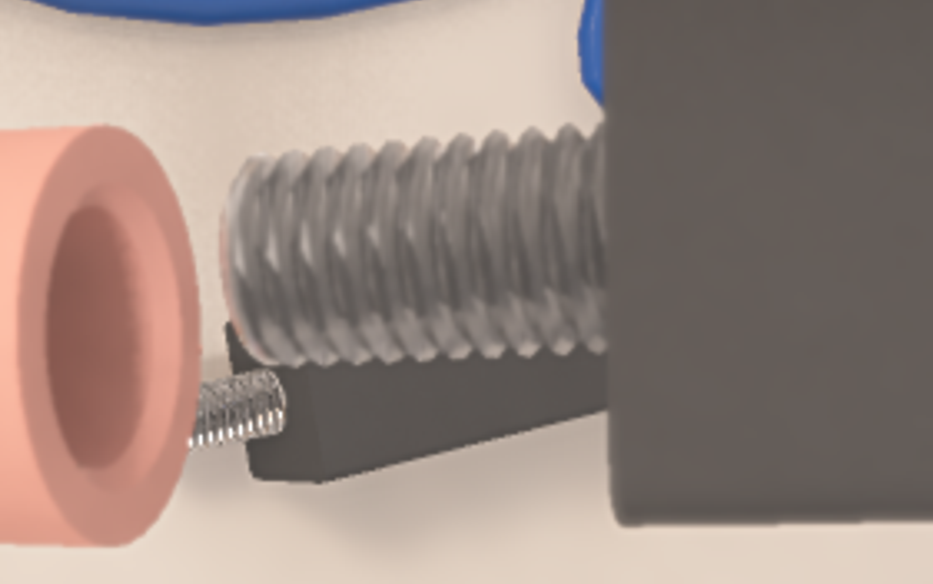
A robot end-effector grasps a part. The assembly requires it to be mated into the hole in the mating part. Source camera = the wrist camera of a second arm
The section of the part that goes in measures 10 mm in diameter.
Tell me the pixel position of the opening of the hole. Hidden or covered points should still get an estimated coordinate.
(117, 337)

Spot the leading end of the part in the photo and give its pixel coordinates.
(261, 261)

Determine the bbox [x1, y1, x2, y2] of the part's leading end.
[217, 156, 302, 364]

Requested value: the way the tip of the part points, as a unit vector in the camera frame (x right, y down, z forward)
[-0.91, 0.02, 0.41]

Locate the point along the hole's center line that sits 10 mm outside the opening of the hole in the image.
(332, 335)

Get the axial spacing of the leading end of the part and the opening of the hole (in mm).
4

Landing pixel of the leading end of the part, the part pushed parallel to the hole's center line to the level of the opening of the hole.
(181, 263)

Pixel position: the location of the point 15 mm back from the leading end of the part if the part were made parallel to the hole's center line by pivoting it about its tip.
(583, 253)

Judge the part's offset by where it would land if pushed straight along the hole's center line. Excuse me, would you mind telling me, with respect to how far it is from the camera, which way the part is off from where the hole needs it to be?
Too far from the camera

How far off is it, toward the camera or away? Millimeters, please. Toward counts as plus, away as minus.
-7 mm

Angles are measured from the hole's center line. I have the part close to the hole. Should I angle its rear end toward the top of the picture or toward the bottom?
Bottom

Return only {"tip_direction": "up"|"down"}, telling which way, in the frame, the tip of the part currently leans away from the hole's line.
{"tip_direction": "down"}

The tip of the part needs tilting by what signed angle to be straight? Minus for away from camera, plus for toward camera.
+2°

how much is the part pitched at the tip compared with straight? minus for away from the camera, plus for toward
-2°
